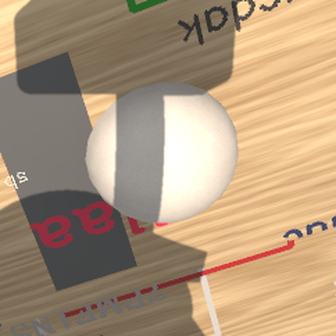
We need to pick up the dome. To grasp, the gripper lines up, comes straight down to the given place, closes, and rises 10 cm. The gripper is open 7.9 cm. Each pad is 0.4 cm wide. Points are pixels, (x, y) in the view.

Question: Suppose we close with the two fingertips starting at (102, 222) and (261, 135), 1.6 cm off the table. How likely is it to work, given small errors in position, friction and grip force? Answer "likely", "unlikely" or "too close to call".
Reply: too close to call
